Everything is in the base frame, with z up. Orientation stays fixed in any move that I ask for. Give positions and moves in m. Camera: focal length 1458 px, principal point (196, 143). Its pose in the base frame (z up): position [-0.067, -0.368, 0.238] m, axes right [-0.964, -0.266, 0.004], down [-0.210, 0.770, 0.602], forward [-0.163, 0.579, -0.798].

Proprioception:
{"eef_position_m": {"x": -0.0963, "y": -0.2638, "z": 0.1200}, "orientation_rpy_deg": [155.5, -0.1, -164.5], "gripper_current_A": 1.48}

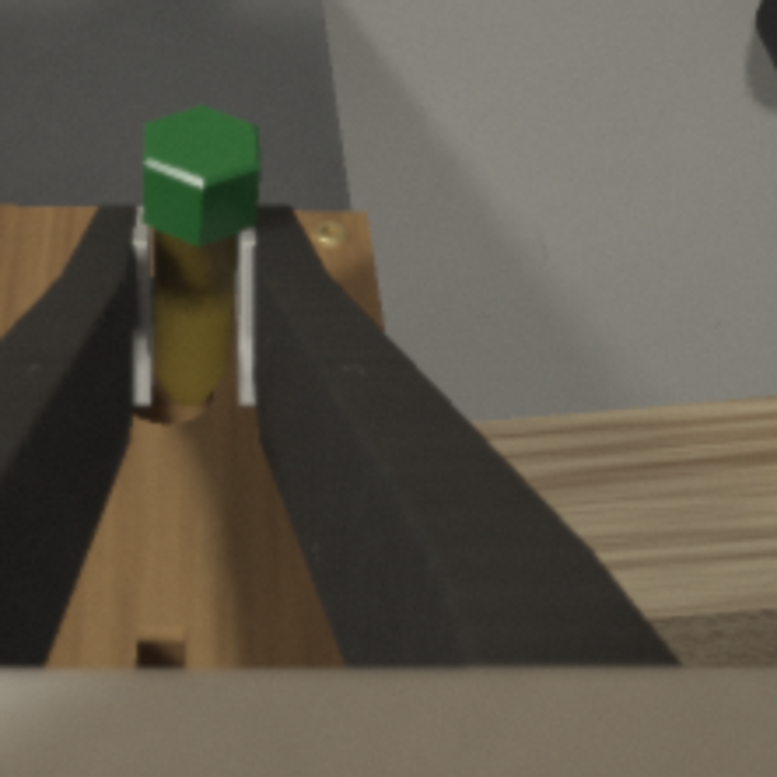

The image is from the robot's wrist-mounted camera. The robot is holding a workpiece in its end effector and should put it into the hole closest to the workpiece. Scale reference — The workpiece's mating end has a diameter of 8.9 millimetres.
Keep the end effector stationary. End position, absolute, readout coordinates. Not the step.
{"x": -0.0963, "y": -0.2638, "z": 0.1200}
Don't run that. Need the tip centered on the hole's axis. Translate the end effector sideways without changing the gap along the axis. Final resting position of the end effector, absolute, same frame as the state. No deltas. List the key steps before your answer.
Now at {"x": -0.0963, "y": -0.2638, "z": 0.1200}
Move by {"x": 0.0025, "y": 0.0006, "z": -0.0015}
x: -0.0963 + 0.0025 = -0.0938
y: -0.2638 + 0.0006 = -0.2632
z: 0.1200 - 0.0015 = 0.1185
Answer: {"x": -0.0938, "y": -0.2632, "z": 0.1185}
